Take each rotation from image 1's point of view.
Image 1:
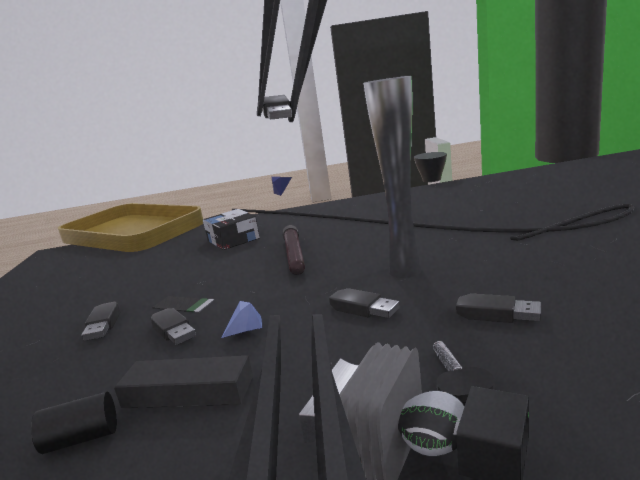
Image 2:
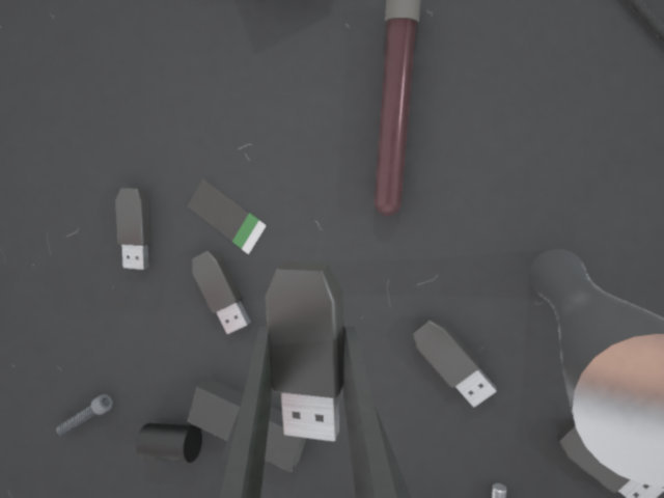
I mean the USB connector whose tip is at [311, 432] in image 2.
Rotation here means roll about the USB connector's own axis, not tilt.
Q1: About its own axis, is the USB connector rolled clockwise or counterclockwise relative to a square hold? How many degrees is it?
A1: Counterclockwise, 17°
